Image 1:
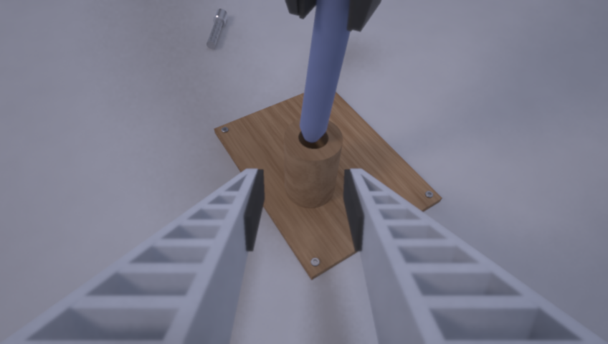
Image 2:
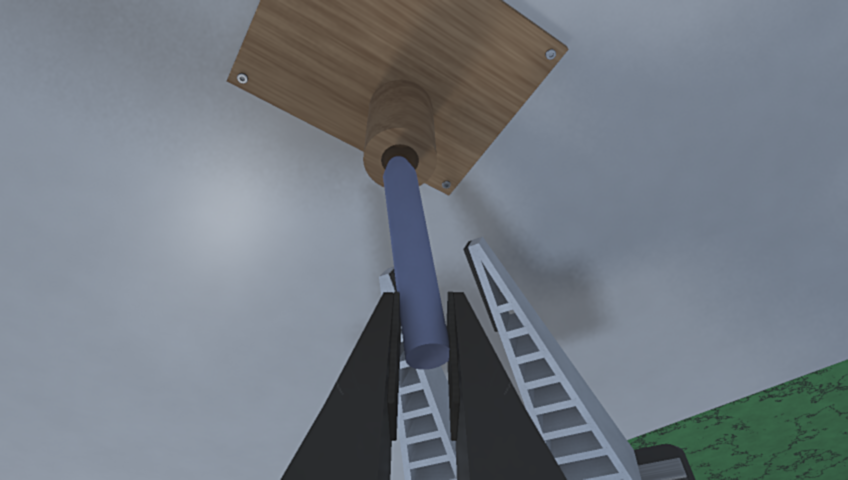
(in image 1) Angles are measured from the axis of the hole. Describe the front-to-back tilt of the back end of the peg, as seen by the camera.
Leaning toward the camera
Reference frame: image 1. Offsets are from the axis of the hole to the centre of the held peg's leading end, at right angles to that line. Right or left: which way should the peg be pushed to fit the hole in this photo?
It should be pushed to the right.
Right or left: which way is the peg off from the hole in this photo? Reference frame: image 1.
It's off to the left.
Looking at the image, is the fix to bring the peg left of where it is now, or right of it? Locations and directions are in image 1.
The fix is to bring it right.
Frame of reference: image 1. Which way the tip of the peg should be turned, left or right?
It should be turned to the right.
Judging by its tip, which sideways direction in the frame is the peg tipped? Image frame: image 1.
Left
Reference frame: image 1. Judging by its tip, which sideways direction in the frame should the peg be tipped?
Right
